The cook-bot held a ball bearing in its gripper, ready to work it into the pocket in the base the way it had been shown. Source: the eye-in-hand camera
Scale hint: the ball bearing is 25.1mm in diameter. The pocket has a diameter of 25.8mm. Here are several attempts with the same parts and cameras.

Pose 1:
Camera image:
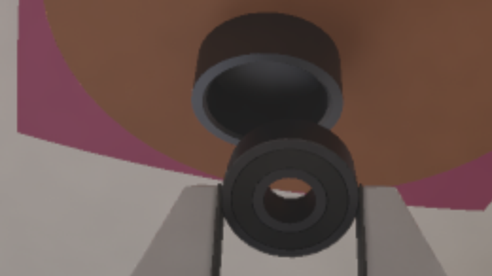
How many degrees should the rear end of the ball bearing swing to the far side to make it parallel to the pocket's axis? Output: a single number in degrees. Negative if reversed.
31

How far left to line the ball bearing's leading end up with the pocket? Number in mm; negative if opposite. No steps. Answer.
5.2

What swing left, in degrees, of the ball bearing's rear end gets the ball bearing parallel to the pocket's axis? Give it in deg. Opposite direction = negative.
-2

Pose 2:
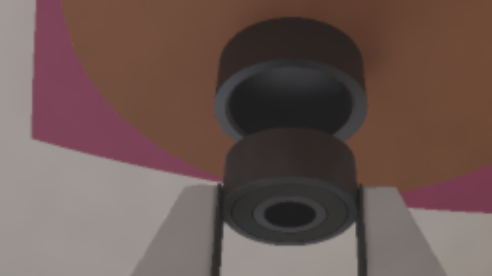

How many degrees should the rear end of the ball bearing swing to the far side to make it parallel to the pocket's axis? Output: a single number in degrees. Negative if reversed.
0

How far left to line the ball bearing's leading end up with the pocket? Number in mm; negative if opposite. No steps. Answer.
0.0

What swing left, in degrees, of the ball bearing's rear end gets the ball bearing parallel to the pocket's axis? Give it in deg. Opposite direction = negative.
0

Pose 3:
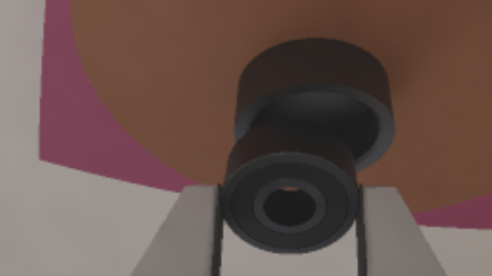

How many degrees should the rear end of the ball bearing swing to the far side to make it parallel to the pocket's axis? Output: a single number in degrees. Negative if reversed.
18

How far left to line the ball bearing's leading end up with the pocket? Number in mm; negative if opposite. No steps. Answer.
-4.7

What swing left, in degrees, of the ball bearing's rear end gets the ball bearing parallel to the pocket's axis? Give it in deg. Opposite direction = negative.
0
